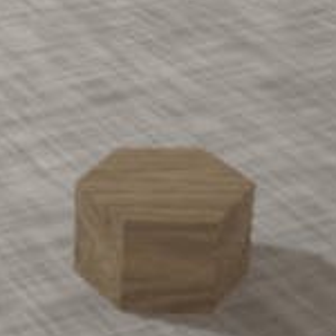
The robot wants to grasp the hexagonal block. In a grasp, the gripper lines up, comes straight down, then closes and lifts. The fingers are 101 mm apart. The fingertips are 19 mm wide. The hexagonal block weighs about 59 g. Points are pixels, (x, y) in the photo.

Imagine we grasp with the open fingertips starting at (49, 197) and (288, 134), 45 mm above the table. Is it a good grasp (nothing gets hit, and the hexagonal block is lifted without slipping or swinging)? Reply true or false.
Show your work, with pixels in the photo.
Way in: clear.
Between the pads: nothing. They close 8 mm short of it.
Answer: false
